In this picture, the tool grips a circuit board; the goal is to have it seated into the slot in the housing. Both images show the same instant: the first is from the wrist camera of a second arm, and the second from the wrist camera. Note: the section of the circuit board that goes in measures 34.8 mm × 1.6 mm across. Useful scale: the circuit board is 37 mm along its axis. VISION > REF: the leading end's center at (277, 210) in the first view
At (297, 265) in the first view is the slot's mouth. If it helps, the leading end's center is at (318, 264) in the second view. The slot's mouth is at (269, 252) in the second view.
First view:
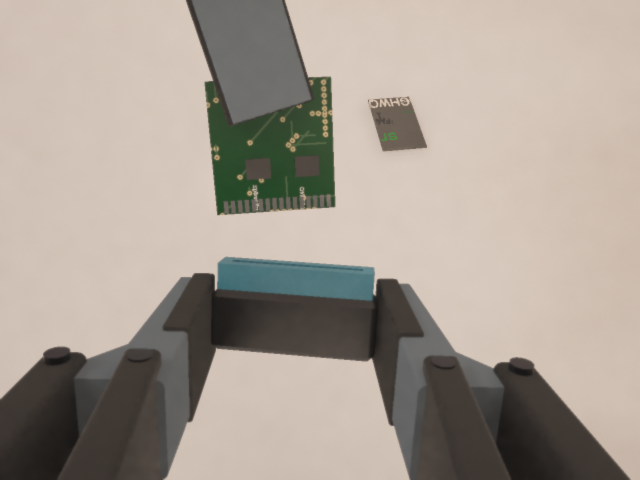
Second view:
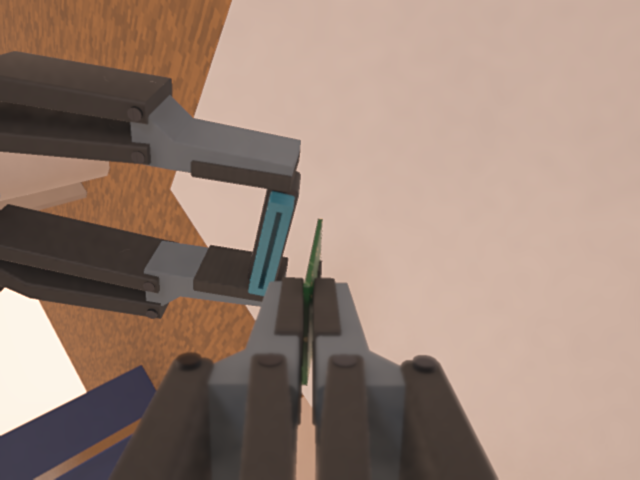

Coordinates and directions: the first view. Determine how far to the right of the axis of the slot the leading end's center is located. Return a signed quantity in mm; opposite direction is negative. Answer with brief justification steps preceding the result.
Leading end at (277, 210), slot at (297, 265)
Gap along the axis ≈ 12.1 mm
Pushed straight in, it lands at (275, 250)
Its miss has a component of 22.1 px to the left
Scale that way ≈ 3.53 px/mm
Offset = 22.1 / 3.53 = 6.3 mm
Answer: -6.3

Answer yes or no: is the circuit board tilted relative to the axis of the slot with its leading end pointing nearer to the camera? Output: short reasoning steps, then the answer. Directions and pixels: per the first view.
If it were straight, the circuit board would be seen about 82° from end-on
It's seen about 78° from end-on
Its back end leans 82 - 78 = 4° nearer to the camera, so its leading end points further from the camera
Answer: No

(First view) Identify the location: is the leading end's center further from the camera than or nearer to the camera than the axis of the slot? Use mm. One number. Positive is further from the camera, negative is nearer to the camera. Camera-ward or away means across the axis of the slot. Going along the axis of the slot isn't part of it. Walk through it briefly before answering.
The first view: leading end at (277, 210), slot at (297, 265)
The second view: leading end at (318, 264), slot at (269, 252)
Let g be the gap along the axis, d the offset away from the first view's camera, and s the offset to the right in the first view
s ≈ -6.3 mm
In the first view it looks 15.8 mm out along the axis: 0.97 g + 0.24 d + 0.01 s = 15.8
In the second view it looks 16.7 mm across the axis (right is positive): 1.0 d + 0.08 s = 16.7
Solving: g = 12.1 mm, d = 17.2 mm
Answer: +17.2

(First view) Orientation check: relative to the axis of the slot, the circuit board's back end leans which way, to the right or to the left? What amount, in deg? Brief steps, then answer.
Leading end at (277, 210)
20 mm back along its center line: (272, 142)
If it were straight, that would be at (279, 142)
The difference has a component of 6.8 px to the left
At about 3.5 px/mm, that's 6.8 / 3.5 = 1.9 mm
Its back end leans asin(1.9 / 20) = 5° that way, so its leading end points to the right
Answer: 5 deg left

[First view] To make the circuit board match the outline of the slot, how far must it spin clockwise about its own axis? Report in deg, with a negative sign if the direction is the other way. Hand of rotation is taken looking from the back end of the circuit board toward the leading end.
+13

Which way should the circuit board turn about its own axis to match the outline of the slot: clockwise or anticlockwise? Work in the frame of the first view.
Clockwise
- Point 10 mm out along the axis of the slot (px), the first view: (298, 228)
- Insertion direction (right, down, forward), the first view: [-0.05, 0.98, 0.18]
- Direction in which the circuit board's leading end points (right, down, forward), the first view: [0.04, 0.96, 0.27]
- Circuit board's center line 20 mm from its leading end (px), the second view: (312, 300)
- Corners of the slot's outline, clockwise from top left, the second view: (276, 211), (282, 212), (263, 289), (257, 288)
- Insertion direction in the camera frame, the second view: [0.02, -0.58, 0.81]
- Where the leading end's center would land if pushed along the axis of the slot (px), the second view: (319, 243)

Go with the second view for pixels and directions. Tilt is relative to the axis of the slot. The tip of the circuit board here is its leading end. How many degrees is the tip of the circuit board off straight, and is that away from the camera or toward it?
6°, away from the camera

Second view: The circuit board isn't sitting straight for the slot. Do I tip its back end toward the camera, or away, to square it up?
Away
